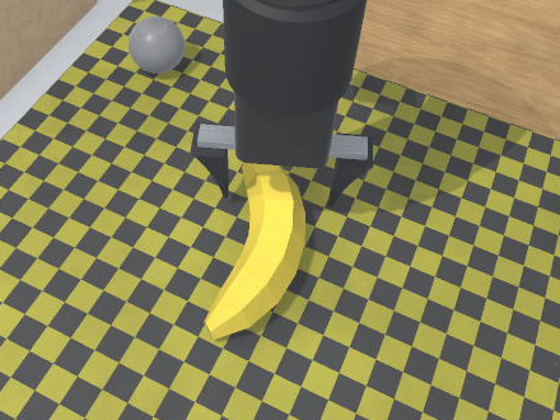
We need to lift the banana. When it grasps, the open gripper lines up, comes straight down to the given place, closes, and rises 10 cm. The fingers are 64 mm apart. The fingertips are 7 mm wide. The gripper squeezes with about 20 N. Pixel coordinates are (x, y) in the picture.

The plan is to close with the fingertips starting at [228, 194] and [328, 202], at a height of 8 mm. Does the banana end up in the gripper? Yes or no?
Yes
